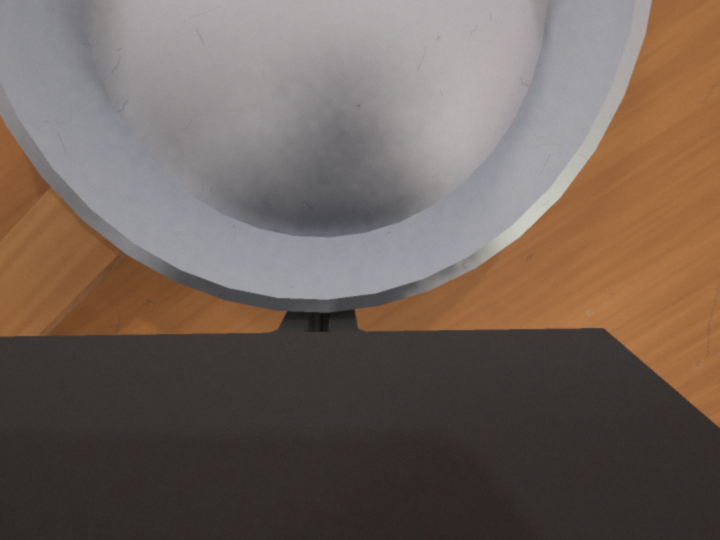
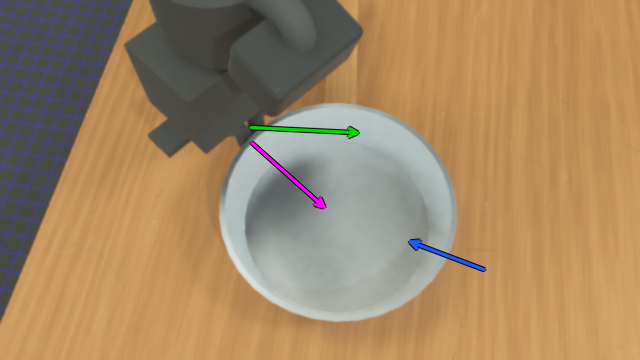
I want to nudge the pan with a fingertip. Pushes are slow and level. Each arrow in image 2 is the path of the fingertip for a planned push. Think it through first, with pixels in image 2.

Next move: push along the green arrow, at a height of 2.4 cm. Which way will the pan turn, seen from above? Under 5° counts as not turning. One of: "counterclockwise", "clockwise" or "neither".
Center of mass: (337, 202)
Path: (251, 127) to (357, 132)
Looking along the push, its line passes 4.7 cm left of the center of mass.
Pushing on the left turns it clockwise.
Answer: clockwise
